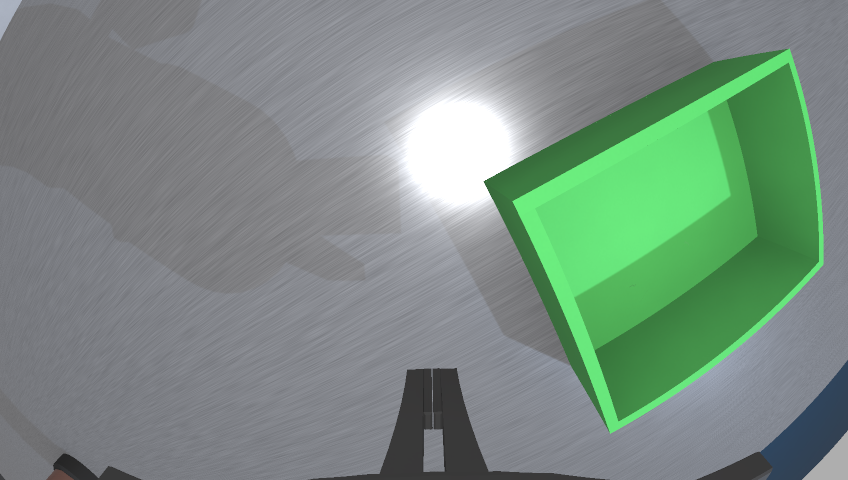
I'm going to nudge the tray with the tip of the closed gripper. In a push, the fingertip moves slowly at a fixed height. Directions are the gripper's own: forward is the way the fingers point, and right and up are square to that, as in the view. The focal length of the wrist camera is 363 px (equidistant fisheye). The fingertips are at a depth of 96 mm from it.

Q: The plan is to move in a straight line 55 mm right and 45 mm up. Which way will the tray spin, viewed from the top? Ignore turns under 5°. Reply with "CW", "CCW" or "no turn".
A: CW

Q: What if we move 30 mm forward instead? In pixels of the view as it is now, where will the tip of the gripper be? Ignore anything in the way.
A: (430, 324)

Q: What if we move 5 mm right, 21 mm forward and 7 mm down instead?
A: (447, 355)

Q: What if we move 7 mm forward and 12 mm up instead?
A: (430, 326)
